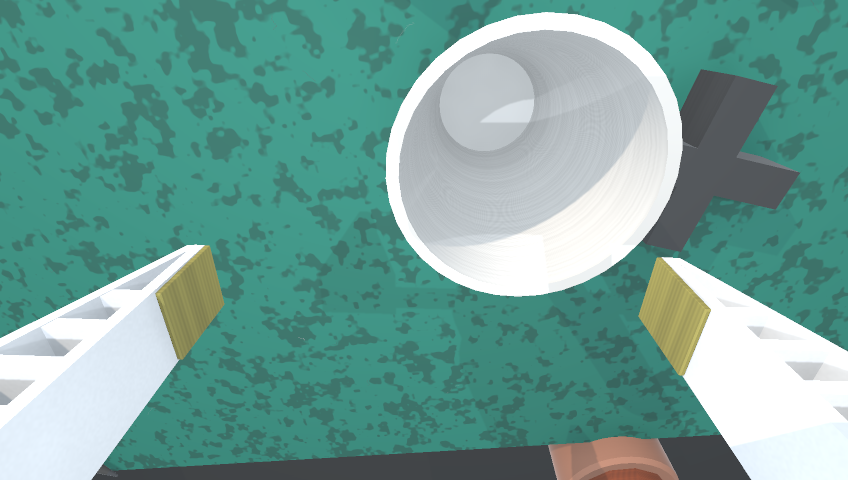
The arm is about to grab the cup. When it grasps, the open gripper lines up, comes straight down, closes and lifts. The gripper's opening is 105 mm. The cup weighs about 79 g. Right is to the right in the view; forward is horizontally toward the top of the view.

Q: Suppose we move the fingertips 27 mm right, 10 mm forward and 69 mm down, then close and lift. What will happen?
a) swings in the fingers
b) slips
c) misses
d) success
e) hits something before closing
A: d
